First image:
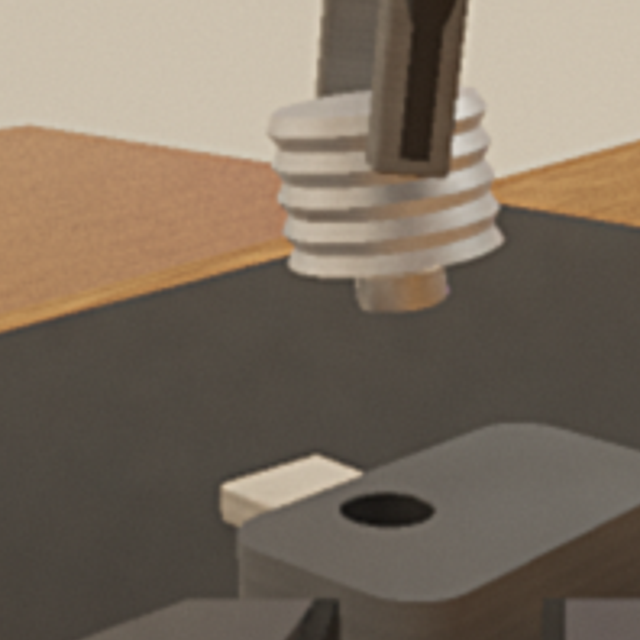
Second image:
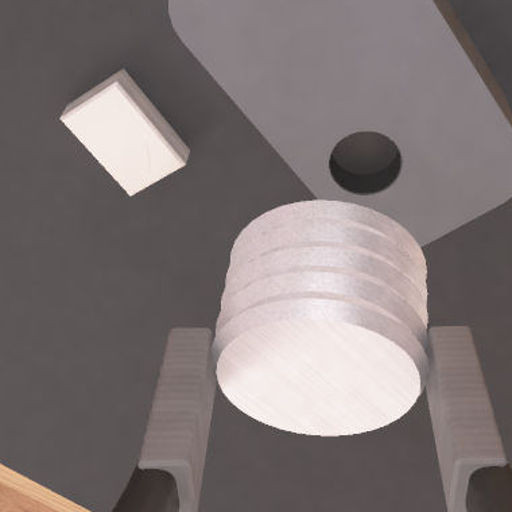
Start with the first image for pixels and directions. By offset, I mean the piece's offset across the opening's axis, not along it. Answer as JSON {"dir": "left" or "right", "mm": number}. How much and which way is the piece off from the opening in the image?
{"dir": "right", "mm": 1.9}
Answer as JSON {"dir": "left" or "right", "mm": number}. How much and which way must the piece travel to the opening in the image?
{"dir": "left", "mm": 1.9}
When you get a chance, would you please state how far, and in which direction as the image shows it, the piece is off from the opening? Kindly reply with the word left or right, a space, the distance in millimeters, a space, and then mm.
right 1.9 mm
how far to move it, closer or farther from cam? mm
closer, 7.0 mm
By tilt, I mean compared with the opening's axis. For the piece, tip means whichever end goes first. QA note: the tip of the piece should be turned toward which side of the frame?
Left
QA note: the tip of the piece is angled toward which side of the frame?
Right
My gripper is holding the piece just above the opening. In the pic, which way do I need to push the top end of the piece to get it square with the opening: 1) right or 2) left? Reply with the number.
1
